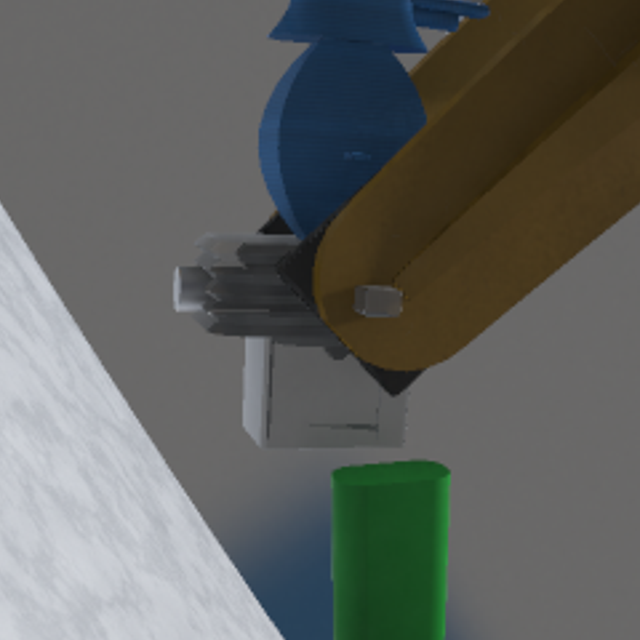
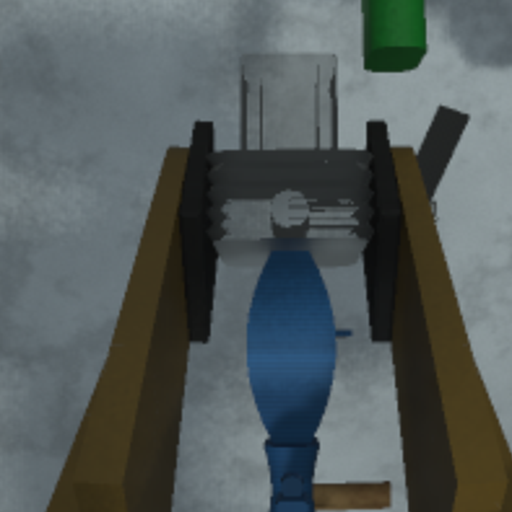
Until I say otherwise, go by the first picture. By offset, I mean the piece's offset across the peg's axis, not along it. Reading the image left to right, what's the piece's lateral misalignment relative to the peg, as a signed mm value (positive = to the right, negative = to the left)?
-8.2 mm

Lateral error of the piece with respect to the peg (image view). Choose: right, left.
Left

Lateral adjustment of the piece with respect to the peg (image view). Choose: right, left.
Right

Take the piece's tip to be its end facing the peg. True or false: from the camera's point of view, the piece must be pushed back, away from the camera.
False

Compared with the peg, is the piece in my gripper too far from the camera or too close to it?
It's too far from the camera.

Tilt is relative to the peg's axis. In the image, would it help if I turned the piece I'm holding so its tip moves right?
Yes

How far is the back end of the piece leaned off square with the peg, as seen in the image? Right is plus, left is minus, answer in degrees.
4°
